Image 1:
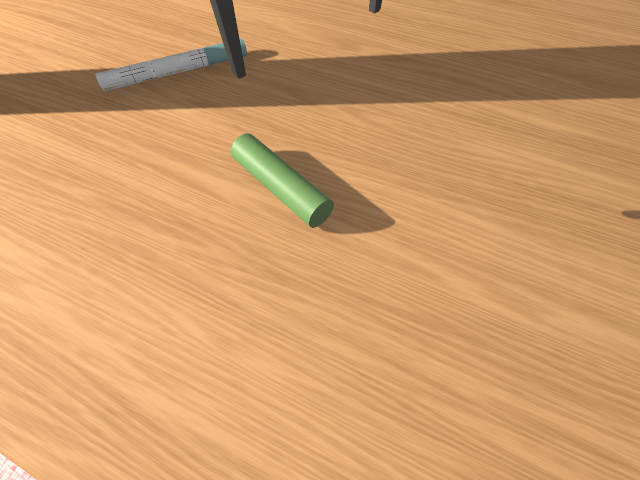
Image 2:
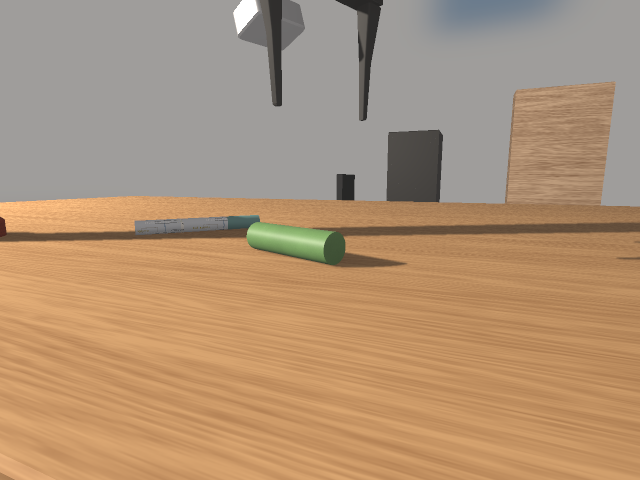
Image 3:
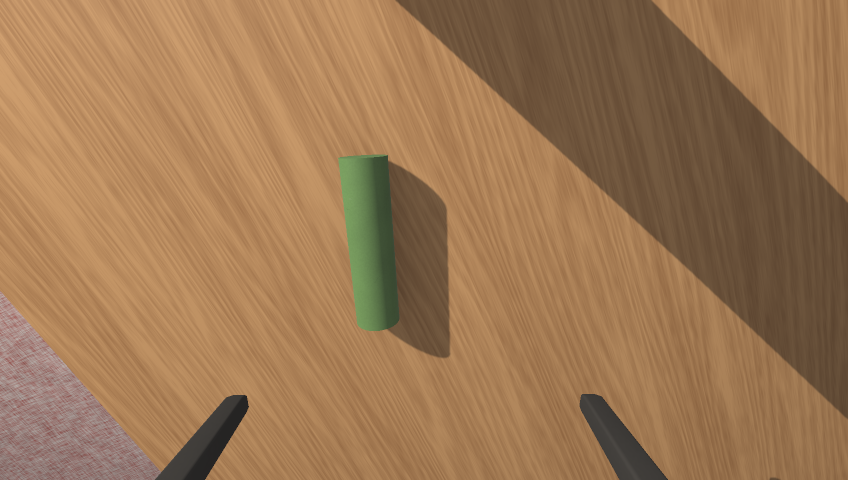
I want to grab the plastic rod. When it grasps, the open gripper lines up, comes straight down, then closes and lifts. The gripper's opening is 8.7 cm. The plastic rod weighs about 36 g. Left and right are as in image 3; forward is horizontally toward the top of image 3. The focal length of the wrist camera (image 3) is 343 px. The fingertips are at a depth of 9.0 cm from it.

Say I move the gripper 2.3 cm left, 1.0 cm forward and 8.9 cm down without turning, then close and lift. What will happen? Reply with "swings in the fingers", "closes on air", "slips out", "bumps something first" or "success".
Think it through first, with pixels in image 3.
Open fingertips: [284, 252] and [458, 252]
Their height above the table: 2.2 cm
Way in: clear.
The fingers overlap it by 0.2 cm from their tips.
They meet a corner or a slope.
That's too steep for friction to hold.
Answer: slips out
